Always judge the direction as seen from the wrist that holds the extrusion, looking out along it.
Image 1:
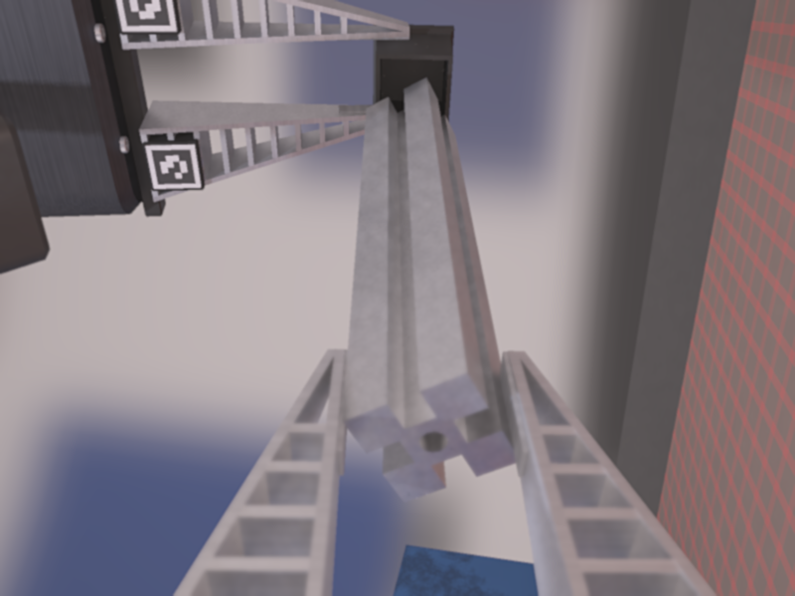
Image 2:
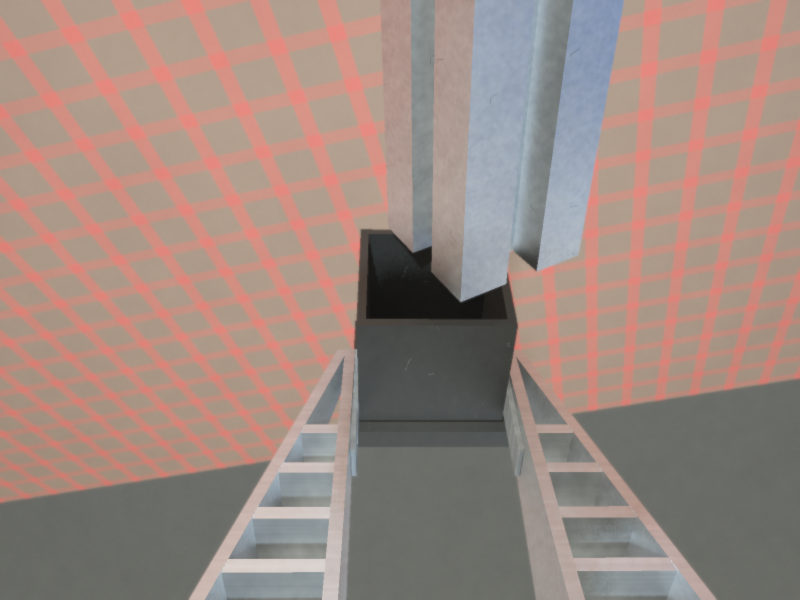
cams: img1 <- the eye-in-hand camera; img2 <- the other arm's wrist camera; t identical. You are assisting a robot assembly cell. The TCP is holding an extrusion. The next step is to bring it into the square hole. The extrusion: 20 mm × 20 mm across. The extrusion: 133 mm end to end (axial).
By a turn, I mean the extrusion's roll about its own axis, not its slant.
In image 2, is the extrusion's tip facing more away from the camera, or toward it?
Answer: Away
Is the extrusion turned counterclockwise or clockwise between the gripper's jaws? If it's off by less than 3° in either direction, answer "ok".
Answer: Counterclockwise
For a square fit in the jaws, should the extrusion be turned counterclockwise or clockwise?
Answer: Clockwise
